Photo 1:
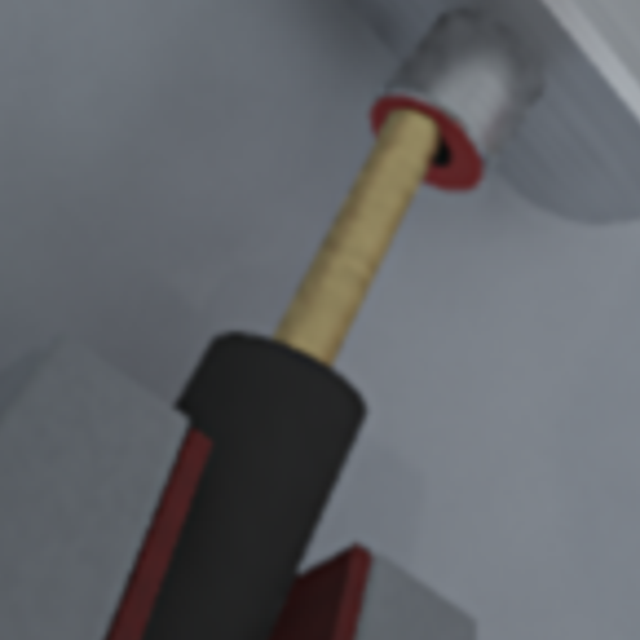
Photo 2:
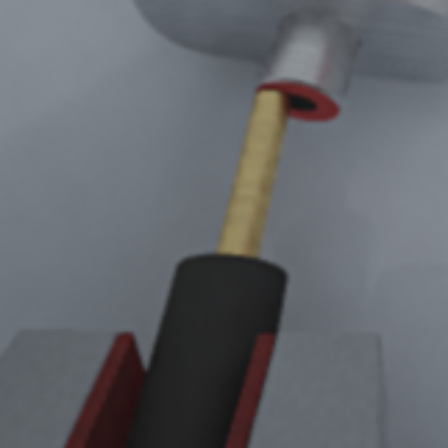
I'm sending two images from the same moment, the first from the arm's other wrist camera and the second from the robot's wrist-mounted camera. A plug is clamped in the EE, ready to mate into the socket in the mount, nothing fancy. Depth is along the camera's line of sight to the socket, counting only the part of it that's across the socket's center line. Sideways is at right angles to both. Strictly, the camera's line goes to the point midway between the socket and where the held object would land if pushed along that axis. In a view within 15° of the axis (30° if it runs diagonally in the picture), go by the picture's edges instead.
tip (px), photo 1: (418, 121)
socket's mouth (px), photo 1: (426, 144)
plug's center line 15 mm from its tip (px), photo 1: (313, 330)
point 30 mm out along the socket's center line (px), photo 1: (107, 587)
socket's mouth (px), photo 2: (297, 102)
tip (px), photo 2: (274, 95)
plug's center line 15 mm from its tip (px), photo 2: (240, 239)
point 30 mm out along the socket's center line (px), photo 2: (185, 435)
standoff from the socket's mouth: 0 mm
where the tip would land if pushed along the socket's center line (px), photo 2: (275, 92)
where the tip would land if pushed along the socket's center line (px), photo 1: (421, 117)

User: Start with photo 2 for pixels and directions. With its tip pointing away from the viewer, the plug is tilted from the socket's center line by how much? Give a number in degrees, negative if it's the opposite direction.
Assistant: 6

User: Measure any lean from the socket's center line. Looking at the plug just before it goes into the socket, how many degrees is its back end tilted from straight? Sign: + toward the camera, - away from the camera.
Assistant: +6°

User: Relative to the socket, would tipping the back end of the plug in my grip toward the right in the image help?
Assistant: No

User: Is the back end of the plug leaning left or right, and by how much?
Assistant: Right, 6°
